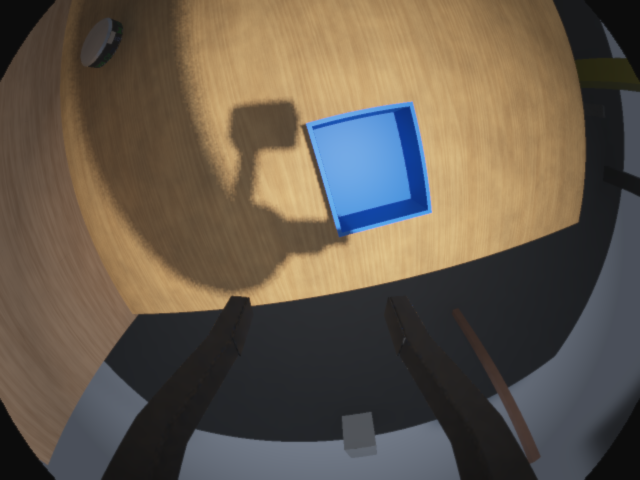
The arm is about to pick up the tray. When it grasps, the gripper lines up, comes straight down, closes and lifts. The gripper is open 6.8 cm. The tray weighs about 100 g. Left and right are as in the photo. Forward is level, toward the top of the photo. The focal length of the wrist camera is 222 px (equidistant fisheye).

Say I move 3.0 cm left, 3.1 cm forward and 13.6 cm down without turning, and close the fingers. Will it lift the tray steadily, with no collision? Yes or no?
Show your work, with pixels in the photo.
Open fingertips: (256, 190) and (322, 189)
Their height above the table: 3.2 cm
Way in: a finger hits the tray at (324, 186).
Answer: No
